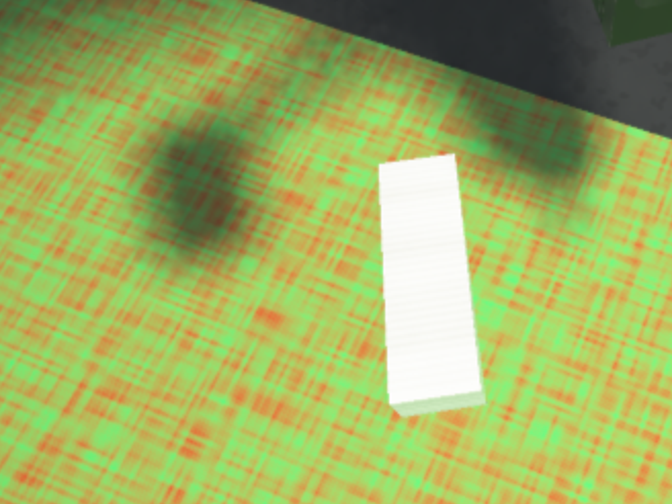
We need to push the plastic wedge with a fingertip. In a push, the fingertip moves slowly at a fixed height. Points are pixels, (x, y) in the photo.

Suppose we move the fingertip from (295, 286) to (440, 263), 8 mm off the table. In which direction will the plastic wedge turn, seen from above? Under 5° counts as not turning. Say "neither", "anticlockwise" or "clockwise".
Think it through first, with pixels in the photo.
In the photo, it goes mostly right.
The center of mass is at (430, 304).
The push's line passes above the center of mass.
Pushing right, above the center of mass, turns it clockwise.
Answer: clockwise
